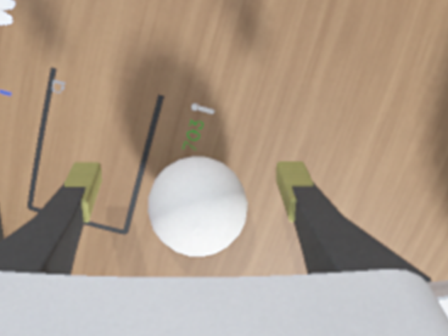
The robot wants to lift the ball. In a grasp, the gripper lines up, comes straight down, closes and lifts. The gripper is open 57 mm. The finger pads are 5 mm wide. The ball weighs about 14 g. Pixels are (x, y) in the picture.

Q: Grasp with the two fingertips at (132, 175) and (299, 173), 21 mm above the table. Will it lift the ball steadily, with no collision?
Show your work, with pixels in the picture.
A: Way in: clear.
The fingers overlap it by 9 mm from their tips.
They meet a corner or a slope.
That's too steep for friction to hold.
Answer: No.
